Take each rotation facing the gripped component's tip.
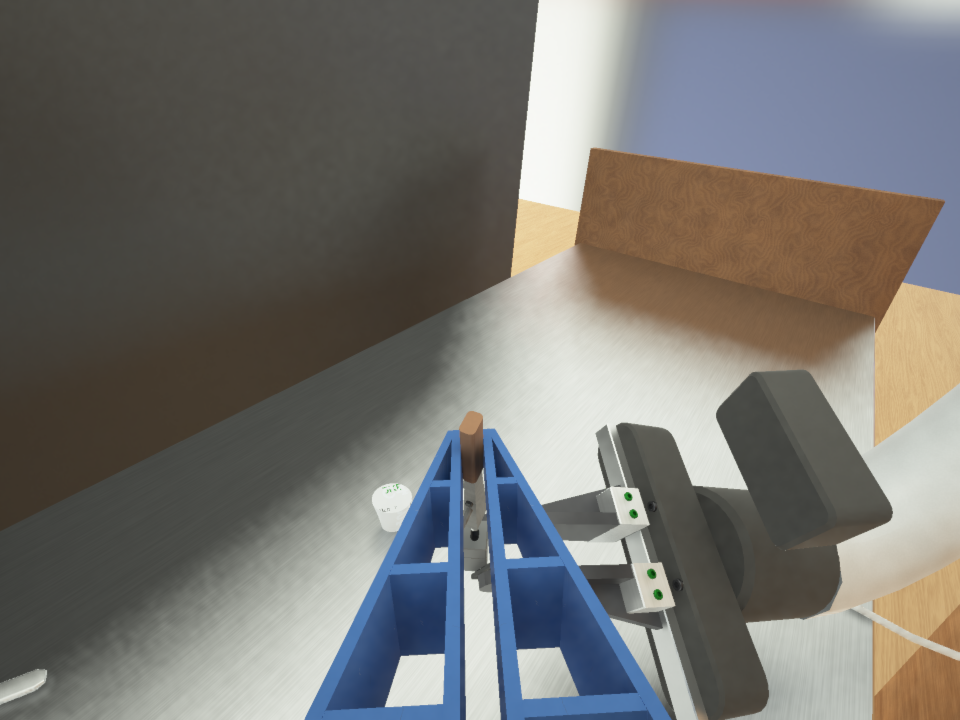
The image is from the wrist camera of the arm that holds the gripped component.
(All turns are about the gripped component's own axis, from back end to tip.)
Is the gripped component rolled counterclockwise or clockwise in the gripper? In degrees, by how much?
25.7° counterclockwise
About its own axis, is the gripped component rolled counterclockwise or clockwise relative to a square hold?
counterclockwise
